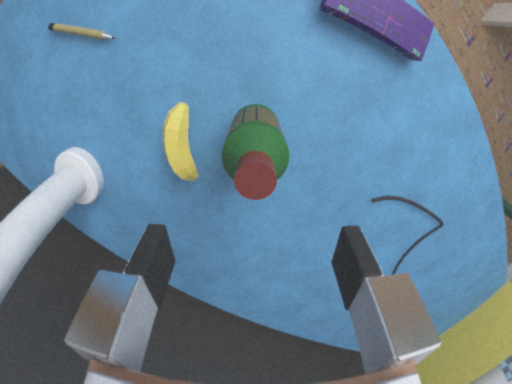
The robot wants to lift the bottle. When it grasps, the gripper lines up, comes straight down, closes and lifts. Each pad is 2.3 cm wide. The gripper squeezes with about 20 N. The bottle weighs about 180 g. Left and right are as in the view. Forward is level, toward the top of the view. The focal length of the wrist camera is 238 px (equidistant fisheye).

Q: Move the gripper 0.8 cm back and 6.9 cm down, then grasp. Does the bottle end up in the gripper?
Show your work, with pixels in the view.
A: Open fingertips: [199, 187] and [308, 188]
Their height above the table: 12.0 cm
Way in: clear.
The fingers overlap it by 1.5 cm from their tips.
Width at the pads: 2.7 cm
Once gripped, the pads press on it about 10° from head-on.
Weight: about 180 g
Center of mass: [255, 142], 0.9 cm horizontally from the middle of where it's gripped
The pads can hold that.
Answer: Yes.

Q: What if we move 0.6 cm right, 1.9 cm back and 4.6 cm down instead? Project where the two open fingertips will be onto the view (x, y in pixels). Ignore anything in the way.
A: [203, 218] and [321, 219]

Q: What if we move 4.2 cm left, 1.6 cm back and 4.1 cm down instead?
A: [136, 217] and [250, 220]

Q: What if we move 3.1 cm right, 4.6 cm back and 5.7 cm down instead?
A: [242, 237] and [342, 236]

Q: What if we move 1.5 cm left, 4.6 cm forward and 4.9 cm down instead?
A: [159, 126] and [298, 124]
